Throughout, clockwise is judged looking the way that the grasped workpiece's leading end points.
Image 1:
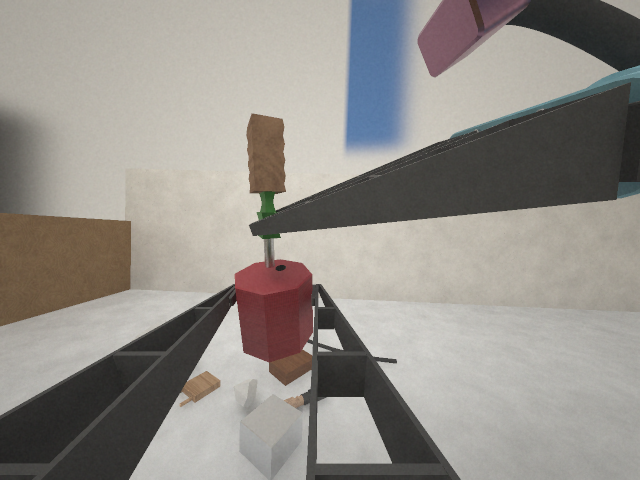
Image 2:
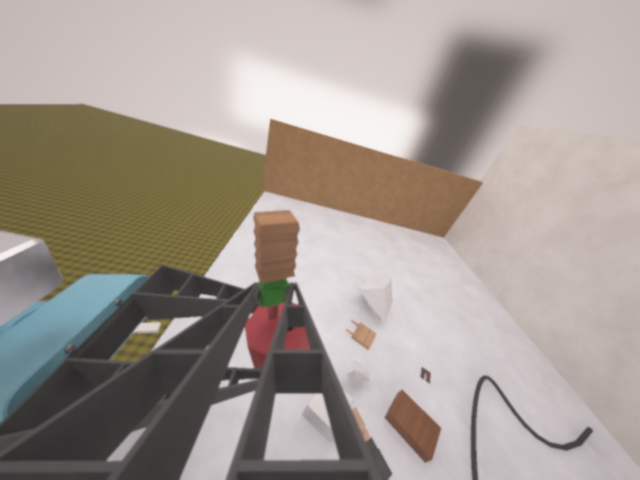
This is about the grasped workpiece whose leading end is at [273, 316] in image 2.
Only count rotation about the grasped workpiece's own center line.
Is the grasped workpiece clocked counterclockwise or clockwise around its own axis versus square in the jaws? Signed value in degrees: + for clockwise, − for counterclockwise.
-25
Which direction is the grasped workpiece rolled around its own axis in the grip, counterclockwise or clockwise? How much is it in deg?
counterclockwise, 25 degrees
